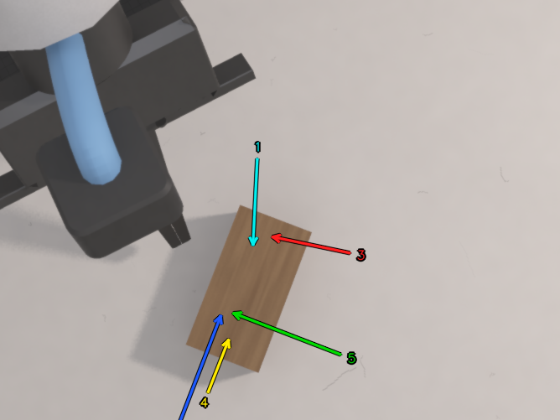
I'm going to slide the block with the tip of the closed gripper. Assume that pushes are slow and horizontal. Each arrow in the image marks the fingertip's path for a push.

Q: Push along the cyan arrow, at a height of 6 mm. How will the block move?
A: It slides along with almost no turn.
